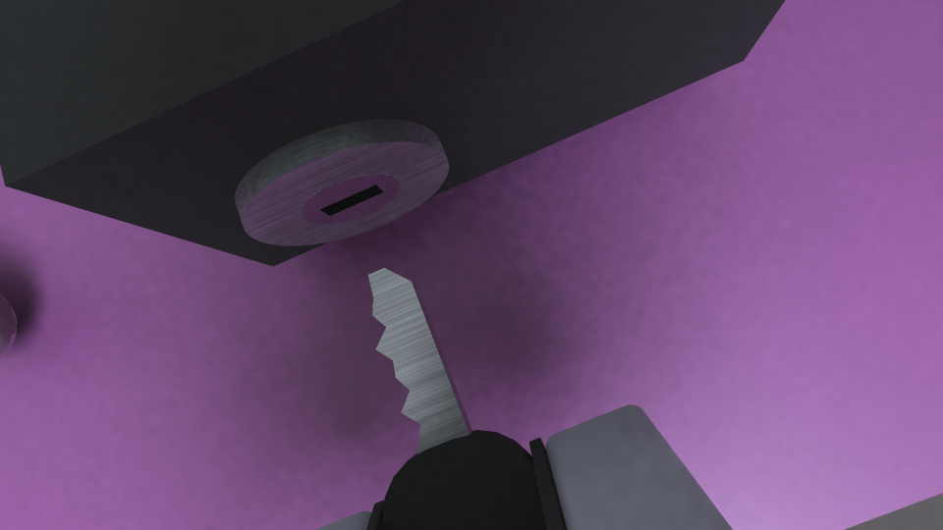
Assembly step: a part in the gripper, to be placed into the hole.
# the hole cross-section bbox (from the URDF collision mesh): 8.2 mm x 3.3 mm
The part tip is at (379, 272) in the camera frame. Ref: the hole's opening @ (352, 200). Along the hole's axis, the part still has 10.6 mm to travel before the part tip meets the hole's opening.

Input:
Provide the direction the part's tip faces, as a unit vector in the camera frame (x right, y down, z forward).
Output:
[-0.37, -0.91, 0.19]
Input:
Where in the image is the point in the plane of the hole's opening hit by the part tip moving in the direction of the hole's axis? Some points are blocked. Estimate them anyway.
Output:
(352, 200)
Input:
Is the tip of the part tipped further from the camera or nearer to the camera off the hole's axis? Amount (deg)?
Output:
0°
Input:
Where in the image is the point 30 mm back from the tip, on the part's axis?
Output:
(463, 502)
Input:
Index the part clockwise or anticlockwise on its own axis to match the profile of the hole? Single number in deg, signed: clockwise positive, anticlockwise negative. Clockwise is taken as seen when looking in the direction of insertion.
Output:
0
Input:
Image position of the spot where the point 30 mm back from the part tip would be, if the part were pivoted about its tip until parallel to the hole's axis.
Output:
(464, 501)
